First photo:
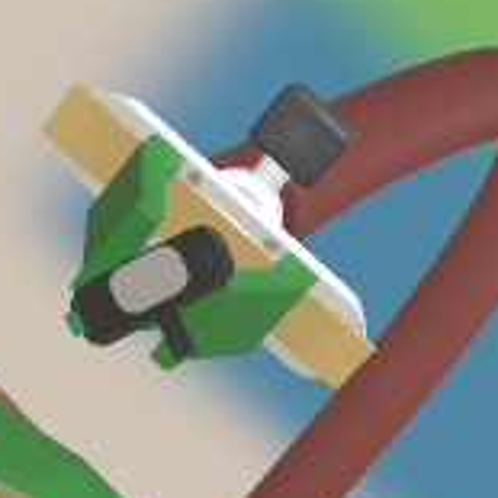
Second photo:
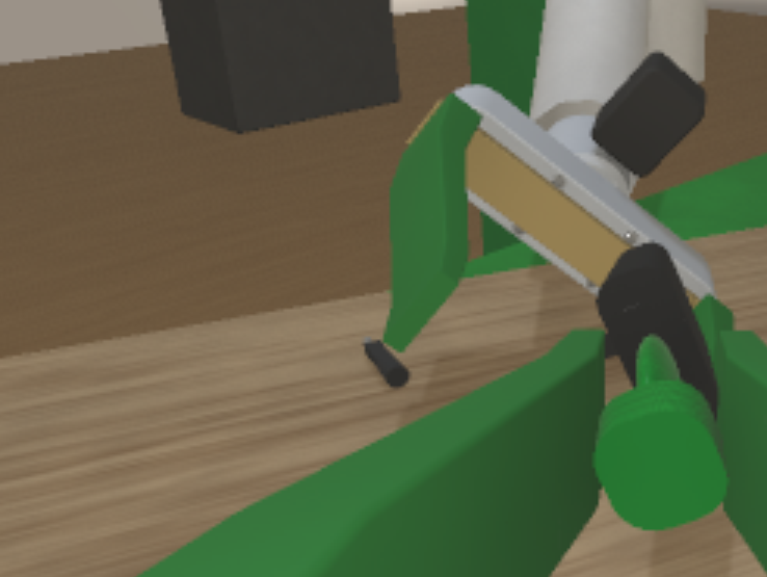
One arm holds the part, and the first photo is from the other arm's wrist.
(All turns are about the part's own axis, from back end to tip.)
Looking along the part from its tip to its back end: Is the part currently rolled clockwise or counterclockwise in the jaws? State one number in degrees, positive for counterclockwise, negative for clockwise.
-22
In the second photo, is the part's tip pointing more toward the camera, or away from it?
away
